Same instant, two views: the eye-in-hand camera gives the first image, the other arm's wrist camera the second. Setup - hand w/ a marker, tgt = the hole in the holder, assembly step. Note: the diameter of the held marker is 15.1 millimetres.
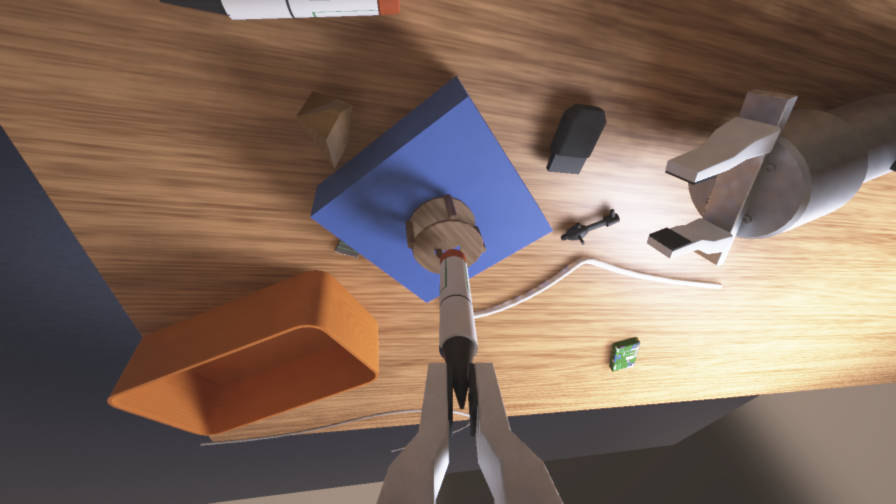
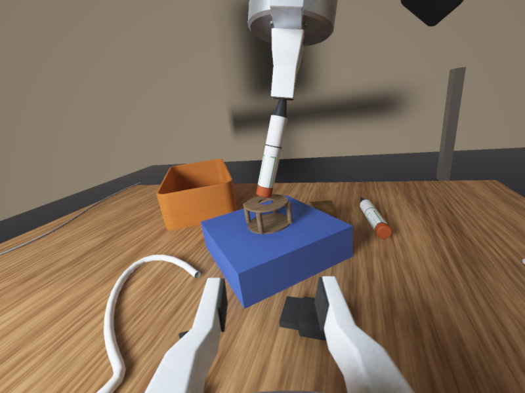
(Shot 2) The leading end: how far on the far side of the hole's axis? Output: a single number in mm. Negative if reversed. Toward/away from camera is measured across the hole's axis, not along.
-2
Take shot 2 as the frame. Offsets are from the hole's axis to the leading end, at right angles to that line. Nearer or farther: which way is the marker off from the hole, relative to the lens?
Nearer
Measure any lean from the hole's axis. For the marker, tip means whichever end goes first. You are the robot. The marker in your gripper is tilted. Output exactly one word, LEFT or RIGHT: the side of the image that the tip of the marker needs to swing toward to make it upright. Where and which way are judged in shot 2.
RIGHT
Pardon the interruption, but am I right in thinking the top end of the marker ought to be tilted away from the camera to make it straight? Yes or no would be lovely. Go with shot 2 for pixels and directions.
No
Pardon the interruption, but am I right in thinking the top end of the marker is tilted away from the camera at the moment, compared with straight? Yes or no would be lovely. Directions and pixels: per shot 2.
Yes
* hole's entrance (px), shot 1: [447, 250]
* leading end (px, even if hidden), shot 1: [453, 259]
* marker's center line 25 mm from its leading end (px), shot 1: [454, 282]
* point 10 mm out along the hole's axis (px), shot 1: [450, 261]
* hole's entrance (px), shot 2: [266, 201]
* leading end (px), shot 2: [263, 195]
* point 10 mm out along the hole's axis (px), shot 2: [265, 192]
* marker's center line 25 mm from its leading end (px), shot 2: [268, 170]
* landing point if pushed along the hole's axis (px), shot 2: [264, 202]
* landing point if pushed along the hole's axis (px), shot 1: [451, 251]
